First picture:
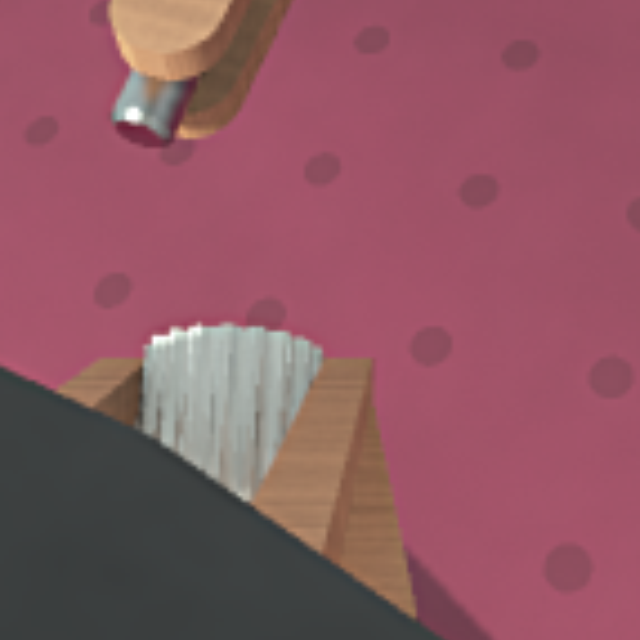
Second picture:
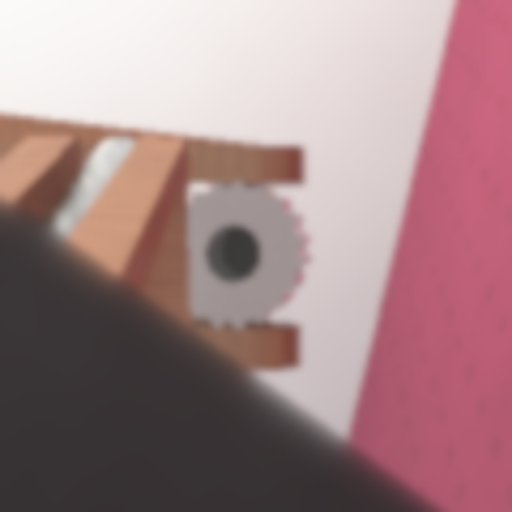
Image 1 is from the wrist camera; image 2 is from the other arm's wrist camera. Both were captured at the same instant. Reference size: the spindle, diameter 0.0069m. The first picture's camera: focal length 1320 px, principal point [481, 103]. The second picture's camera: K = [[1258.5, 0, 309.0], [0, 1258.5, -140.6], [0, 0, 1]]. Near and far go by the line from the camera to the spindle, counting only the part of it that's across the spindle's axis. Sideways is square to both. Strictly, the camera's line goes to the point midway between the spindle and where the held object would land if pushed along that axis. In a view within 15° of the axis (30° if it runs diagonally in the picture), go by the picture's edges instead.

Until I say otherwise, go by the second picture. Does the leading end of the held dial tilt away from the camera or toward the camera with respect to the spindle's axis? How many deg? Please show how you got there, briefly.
Leading end at [233, 253]
20 mm back along its center line: [247, 249]
If it were straight, that would be at [241, 210]
The difference has a component of 32.7 px away from the camera
At about 6.93 px/mm, that's 32.7 / 6.93 = 4.7 mm
Its back end leans asin(4.7 / 20) = 14° that way, so its leading end points toward the camera
=> toward, 14°

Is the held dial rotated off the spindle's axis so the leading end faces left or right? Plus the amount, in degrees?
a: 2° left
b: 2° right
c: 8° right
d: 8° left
d

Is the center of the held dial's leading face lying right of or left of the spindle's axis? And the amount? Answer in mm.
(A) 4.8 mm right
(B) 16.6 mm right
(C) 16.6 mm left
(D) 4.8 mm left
B

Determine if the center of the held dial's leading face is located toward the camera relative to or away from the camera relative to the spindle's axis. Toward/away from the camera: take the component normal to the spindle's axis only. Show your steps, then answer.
The second picture: leading end at [233, 253], spindle at [121, 165]
The first picture: leading end at [236, 354], spindle at [138, 134]
Let g be the gap along the axis, d the offset away from the second picture's camera, and s the offset to the right in the second picture
s ≈ 16.6 mm
In the second picture it looks -2.0 mm out along the axis: 0.27 g - 0.94 d + 0.19 s = -2.0
In the first picture it looks 16.5 mm out along the axis: 0.91 g - 0.28 d + 0.31 s = 16.5
Solving: g = 15.5 mm, d = 9.9 mm
=> away
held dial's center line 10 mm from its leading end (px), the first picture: [228, 451]
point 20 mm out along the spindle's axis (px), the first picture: [55, 308]
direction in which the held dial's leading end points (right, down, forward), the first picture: [0.00, -0.87, 0.48]
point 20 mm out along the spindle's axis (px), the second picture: [143, 128]
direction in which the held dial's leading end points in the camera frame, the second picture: [-0.05, -0.27, -0.96]
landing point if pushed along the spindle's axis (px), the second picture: [225, 295]
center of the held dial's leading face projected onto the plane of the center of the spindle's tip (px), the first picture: [287, 224]
